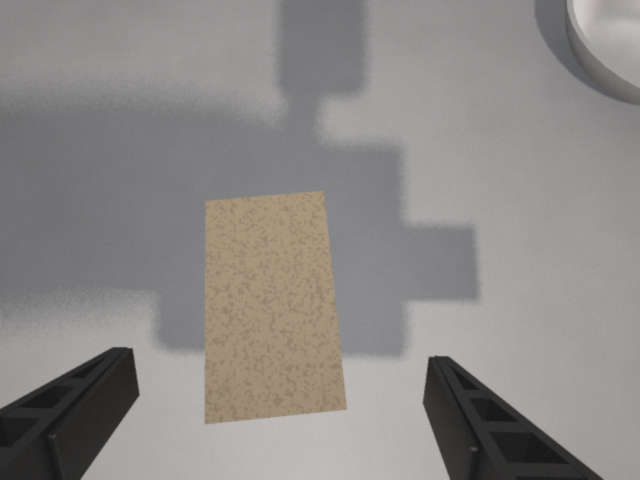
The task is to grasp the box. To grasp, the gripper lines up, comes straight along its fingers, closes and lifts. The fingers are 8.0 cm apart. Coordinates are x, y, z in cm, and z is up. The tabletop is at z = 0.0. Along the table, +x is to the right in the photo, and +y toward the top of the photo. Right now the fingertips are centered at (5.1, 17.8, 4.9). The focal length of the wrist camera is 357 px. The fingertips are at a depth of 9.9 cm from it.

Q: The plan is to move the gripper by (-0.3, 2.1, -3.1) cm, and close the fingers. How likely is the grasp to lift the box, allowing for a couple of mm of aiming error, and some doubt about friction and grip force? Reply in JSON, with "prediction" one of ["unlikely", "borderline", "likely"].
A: {"prediction": "likely"}
